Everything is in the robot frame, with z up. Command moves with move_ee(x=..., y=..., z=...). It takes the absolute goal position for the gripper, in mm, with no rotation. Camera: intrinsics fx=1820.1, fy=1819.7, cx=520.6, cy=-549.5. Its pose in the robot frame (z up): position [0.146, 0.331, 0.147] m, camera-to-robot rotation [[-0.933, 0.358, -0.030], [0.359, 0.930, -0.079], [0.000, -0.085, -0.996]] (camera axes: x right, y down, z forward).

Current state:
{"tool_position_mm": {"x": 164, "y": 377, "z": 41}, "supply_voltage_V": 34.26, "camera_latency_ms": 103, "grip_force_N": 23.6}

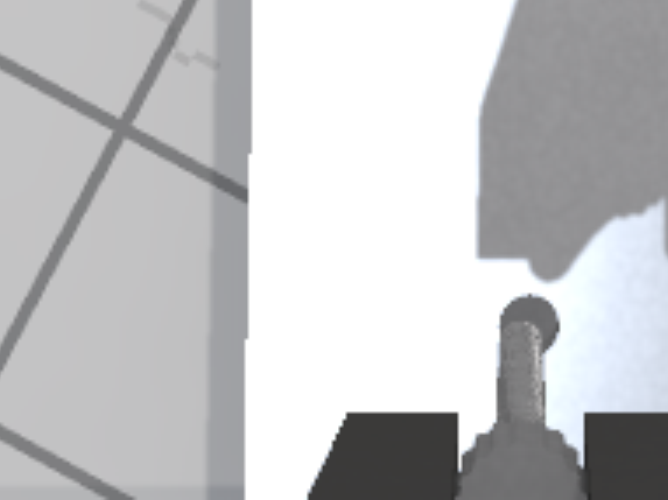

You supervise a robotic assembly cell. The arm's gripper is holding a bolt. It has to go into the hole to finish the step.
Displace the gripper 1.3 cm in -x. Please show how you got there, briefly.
Now at {"x": 164, "y": 377, "z": 41}
Move by {"x": -13, "y": 0, "z": 0}
x: 164 - 13 = 151
y: 377 + 0 = 377
z: 41 + 0 = 41
Answer: move_ee(x=151, y=377, z=41)
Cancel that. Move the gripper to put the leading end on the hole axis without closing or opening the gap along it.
move_ee(x=164, y=379, z=41)
